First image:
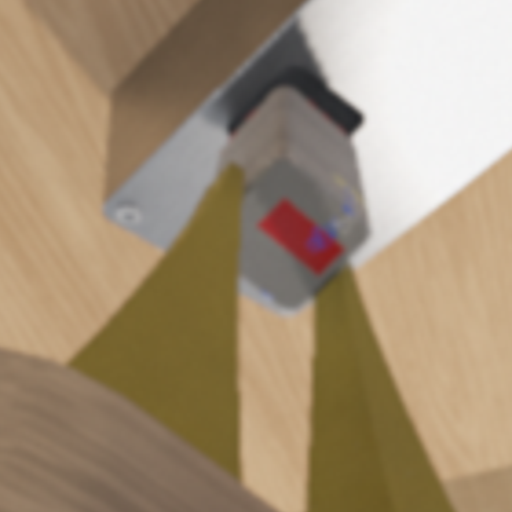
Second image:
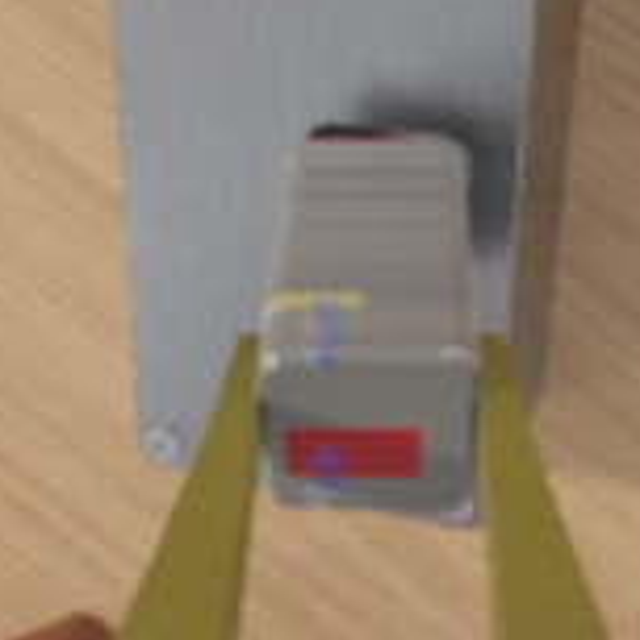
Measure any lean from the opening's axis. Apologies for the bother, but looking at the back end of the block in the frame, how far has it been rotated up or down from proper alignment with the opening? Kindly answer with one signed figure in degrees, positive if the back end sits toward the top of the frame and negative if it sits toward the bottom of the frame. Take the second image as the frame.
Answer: -12°
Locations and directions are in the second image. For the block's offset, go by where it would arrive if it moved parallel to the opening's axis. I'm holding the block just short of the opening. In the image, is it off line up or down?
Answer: up
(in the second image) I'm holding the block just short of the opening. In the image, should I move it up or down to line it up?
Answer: down
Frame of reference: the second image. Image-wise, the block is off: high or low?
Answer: High
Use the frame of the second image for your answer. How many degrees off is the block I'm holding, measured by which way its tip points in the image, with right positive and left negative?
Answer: -17°
